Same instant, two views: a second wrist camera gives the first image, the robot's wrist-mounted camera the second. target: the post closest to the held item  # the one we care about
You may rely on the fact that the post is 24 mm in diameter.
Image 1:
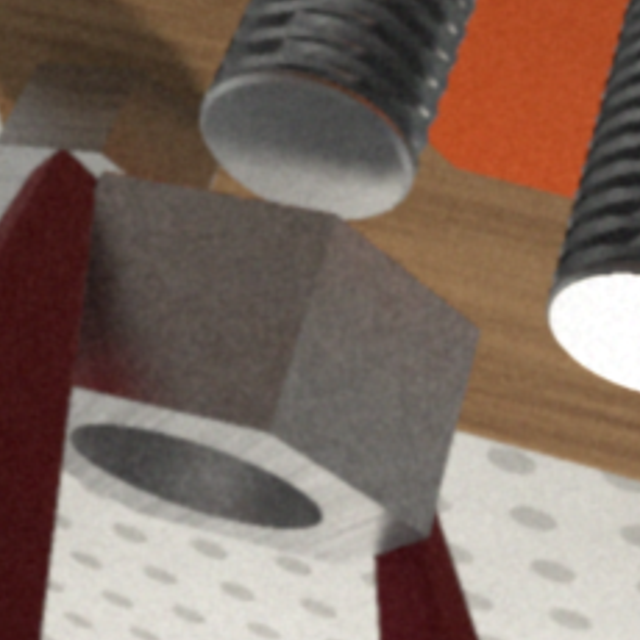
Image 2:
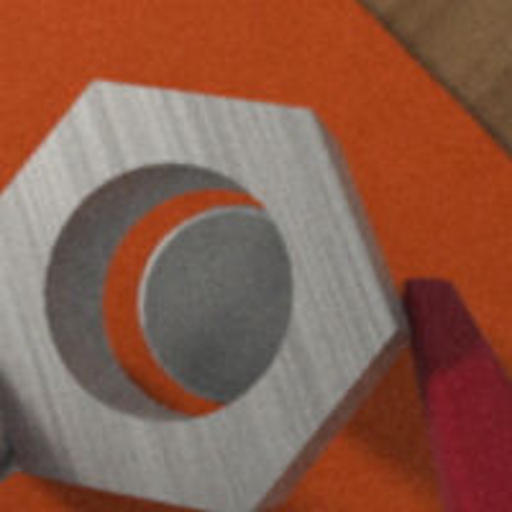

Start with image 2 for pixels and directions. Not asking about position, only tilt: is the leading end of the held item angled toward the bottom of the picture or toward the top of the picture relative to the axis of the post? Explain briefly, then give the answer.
Leading end at (211,301)
20 mm back along its center line: (167,290)
If it were straight, that would be at (195,311)
The difference has a component of 21.1 px toward the top of the picture
At about 10.57 px/mm, that's 21.1 / 10.57 = 2.0 mm
Its rear end leans asin(2.0 / 20) = 6° that way, so its leading end points toward the bottom of the picture
Answer: down
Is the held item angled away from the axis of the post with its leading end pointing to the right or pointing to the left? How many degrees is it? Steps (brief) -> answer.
Leading end at (211,301)
20 mm back along its center line: (167,290)
If it were straight, that would be at (195,311)
The difference has a component of 28.0 px to the left
At about 10.39 px/mm, that's 28.0 / 10.39 = 2.7 mm
Its rear end leans asin(2.7 / 20) = 8° that way, so its leading end points to the right
Answer: 8° right
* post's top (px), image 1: (302,153)
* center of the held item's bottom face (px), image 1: (259,282)
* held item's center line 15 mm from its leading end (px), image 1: (212,424)
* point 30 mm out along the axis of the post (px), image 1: (201,401)
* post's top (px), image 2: (234,304)
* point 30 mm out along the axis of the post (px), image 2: (215,319)
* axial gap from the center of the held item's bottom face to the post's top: 15.0 mm
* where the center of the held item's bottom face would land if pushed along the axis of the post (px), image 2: (221,295)
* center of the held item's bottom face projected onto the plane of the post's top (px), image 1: (306,165)
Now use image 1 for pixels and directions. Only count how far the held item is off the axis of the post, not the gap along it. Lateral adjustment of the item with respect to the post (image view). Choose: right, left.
Left
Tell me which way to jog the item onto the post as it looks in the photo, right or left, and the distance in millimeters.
Left, 0.8 millimeters
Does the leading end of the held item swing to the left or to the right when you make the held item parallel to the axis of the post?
right
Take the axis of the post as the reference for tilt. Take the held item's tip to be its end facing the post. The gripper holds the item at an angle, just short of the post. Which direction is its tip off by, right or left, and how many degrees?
Left, 4 degrees
